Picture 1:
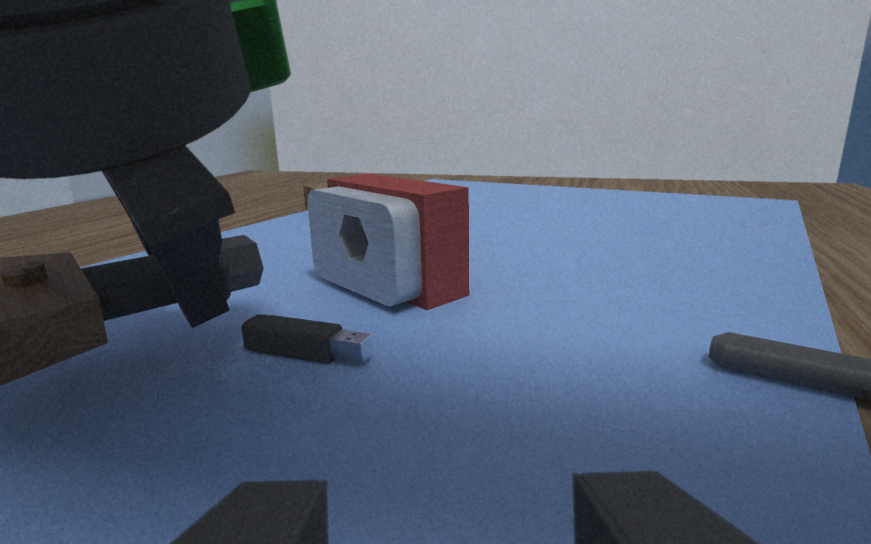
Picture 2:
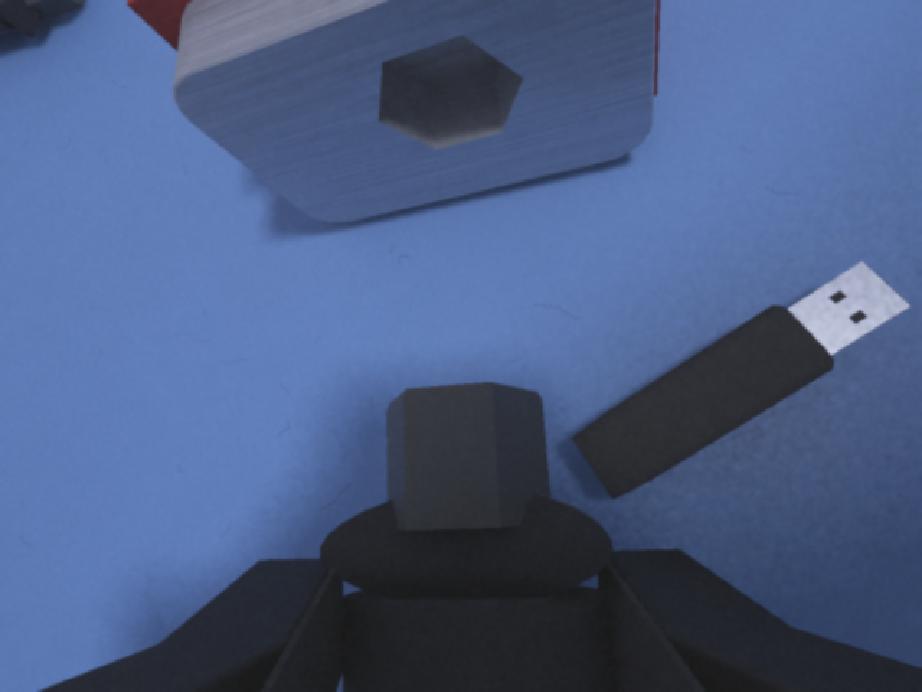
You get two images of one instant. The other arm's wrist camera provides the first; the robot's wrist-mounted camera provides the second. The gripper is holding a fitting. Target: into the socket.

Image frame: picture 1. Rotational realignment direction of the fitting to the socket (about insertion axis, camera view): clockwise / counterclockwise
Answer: counterclockwise
